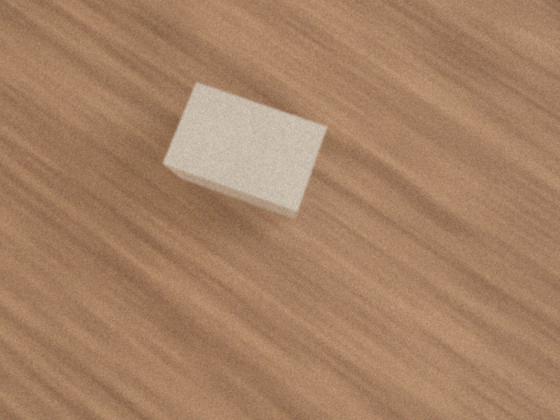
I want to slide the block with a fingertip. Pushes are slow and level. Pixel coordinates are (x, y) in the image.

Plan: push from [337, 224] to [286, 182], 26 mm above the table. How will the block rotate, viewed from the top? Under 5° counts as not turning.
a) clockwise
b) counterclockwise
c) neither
c
